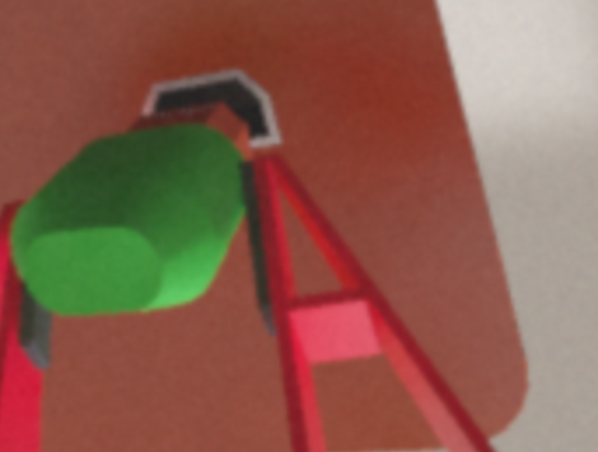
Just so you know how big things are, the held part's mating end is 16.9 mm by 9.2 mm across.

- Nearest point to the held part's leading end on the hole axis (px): (196, 138)
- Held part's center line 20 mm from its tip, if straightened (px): (165, 198)
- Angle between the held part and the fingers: 35°
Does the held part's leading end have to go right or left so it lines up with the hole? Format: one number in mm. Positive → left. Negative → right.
-1
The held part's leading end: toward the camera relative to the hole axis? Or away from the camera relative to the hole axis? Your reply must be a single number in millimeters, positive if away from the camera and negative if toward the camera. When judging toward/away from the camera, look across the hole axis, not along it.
1
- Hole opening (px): (205, 115)
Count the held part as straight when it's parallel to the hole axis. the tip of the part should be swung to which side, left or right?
left
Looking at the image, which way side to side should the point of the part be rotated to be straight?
Left
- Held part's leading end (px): (189, 139)
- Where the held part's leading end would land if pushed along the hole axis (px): (198, 116)
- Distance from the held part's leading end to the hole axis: 1 mm
